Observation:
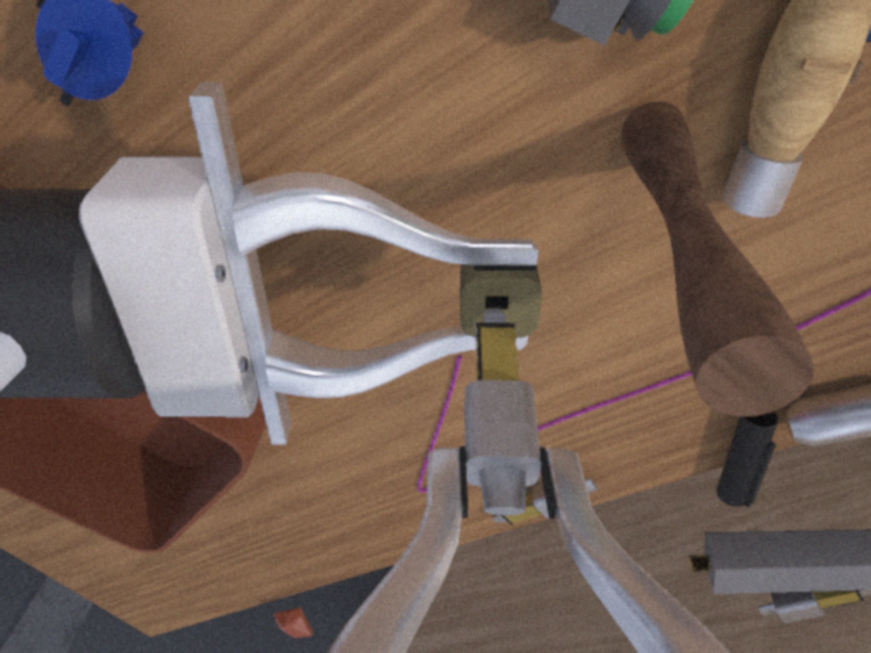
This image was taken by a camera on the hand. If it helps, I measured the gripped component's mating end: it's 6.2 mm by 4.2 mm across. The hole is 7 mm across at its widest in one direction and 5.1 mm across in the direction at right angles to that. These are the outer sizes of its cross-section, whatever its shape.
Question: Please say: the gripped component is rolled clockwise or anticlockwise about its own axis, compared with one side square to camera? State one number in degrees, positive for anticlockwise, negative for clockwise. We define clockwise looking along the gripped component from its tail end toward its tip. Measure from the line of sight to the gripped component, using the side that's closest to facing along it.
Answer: -6
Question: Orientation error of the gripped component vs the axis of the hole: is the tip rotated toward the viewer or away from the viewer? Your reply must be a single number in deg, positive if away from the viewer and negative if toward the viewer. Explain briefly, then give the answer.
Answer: Tip at (493, 311)
50 mm back along its center line: (501, 462)
If it were straight, that would be at (506, 443)
The difference has a component of 21.0 px away from the viewer
At about 2.79 px/mm, that's 21.0 / 2.79 = 7.5 mm
Its tail end leans asin(7.5 / 50) = 9° that way, so its tip points toward the viewer
Answer: -9
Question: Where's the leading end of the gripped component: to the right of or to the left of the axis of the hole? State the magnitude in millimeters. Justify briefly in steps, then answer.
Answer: Tip at (493, 311), hole at (497, 302)
Gap along the axis ≈ 4.2 mm
Pushed straight in, it lands at (492, 302)
Its miss has a component of 4.1 px to the left
Scale that way ≈ 3.39 px/mm
Offset = 4.1 / 3.39 = 1.2 mm
Answer: left, 1.2 mm
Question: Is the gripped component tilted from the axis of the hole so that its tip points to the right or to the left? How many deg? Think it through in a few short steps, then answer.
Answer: Tip at (493, 311)
50 mm back along its center line: (501, 462)
If it were straight, that would be at (506, 443)
The difference has a component of 6.2 px to the left
At about 4.28 px/mm, that's 6.2 / 4.28 = 1.4 mm
Its tail end leans asin(1.4 / 50) = 2° that way, so its tip points to the right
Answer: right, 2 degrees
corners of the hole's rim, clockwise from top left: (485, 295), (509, 295), (508, 309), (484, 309)
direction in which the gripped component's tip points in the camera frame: [0.02, -0.74, 0.67]
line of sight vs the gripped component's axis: 46 degrees
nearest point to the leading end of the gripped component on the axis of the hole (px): (497, 311)
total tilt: 9 degrees
